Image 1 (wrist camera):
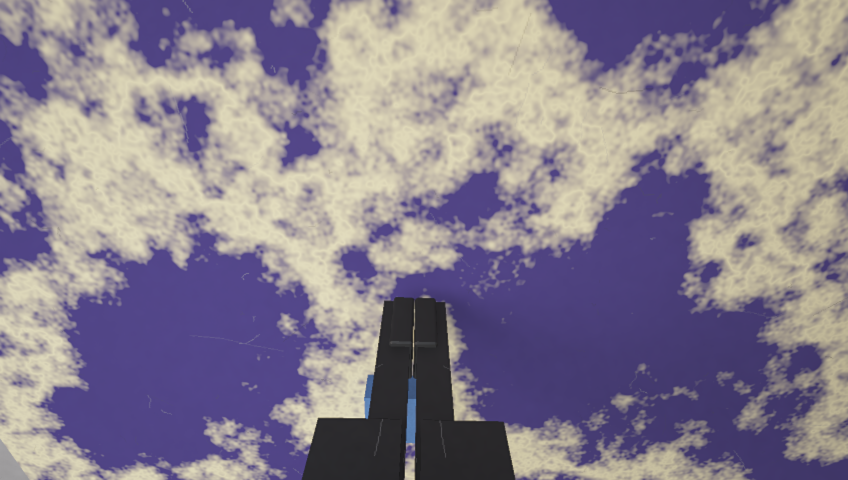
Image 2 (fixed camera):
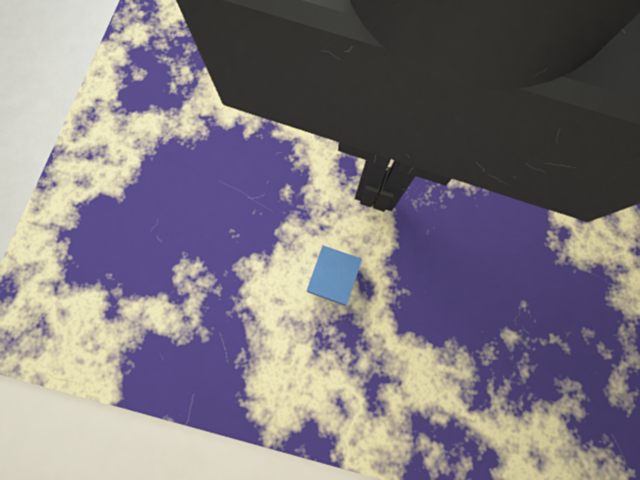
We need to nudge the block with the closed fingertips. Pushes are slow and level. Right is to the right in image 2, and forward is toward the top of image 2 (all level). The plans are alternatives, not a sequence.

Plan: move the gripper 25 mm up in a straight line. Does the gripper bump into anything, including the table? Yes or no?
No

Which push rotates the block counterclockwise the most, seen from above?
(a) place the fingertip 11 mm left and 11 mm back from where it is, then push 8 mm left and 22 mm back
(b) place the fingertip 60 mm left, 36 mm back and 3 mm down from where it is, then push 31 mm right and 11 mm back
(b)

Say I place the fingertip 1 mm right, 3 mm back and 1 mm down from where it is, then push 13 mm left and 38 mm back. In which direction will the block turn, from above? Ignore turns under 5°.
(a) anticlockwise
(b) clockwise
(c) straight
b

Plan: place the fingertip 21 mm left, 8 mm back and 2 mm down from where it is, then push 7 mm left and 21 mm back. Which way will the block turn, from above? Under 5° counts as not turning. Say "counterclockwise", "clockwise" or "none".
counterclockwise

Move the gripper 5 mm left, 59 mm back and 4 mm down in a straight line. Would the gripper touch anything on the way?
Yes.

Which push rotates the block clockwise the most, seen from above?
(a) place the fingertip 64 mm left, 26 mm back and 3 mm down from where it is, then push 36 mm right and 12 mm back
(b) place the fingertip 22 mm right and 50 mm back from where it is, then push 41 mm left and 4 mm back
(b)
